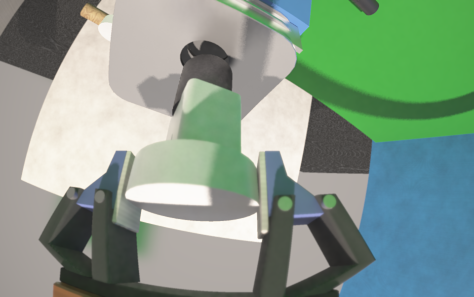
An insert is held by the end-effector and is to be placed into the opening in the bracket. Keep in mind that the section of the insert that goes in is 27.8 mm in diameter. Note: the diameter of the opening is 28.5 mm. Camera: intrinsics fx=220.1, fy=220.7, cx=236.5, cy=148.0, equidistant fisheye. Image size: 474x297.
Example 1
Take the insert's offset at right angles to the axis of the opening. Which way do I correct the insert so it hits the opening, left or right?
left

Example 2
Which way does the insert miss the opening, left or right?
right

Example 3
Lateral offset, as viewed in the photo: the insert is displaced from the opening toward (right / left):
Right

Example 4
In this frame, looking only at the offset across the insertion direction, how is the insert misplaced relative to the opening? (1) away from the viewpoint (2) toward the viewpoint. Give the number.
1

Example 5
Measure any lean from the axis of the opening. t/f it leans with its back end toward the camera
true

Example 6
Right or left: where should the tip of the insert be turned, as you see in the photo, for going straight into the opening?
right
